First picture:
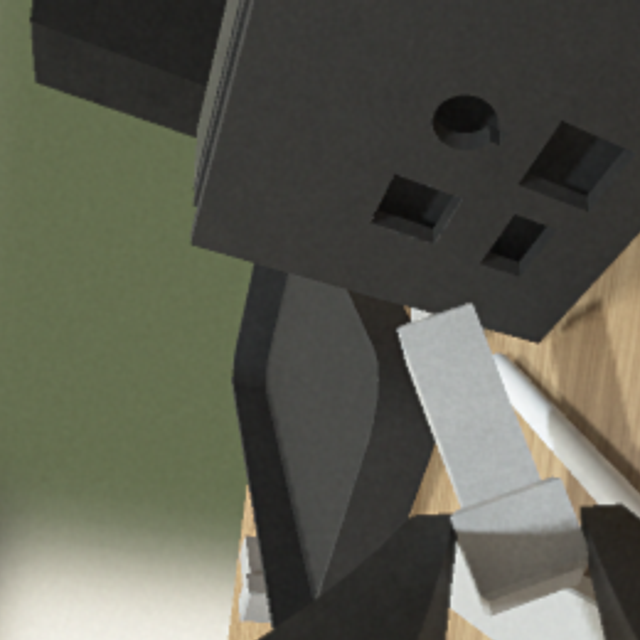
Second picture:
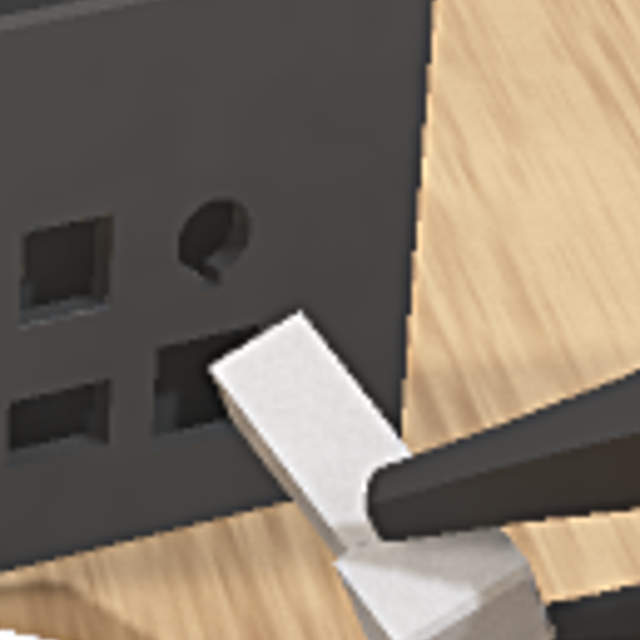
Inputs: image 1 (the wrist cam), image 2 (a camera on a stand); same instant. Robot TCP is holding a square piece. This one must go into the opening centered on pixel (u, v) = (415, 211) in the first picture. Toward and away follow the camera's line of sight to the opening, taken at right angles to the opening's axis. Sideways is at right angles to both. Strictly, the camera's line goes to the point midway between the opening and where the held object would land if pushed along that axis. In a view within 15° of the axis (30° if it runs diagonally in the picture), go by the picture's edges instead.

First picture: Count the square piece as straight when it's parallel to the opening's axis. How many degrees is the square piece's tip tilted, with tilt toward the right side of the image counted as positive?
-17.6°
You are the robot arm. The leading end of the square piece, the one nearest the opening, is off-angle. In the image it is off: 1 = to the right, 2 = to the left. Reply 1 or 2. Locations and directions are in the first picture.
2
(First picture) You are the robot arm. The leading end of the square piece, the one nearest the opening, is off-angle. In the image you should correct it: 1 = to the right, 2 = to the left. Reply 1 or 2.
1
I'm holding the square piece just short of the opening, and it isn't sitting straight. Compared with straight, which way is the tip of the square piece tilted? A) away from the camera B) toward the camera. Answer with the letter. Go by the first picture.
B
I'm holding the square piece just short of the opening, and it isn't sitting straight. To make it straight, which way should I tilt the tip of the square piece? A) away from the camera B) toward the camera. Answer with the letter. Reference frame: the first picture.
A
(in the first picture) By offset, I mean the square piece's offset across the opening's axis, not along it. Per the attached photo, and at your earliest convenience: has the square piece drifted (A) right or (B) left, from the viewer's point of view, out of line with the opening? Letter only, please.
A
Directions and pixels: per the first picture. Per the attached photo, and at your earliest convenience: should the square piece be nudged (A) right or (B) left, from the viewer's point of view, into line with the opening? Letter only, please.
B
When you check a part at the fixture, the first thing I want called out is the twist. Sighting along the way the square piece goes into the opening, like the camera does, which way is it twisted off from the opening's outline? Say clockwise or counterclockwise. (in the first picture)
counterclockwise
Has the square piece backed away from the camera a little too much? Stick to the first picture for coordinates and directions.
No
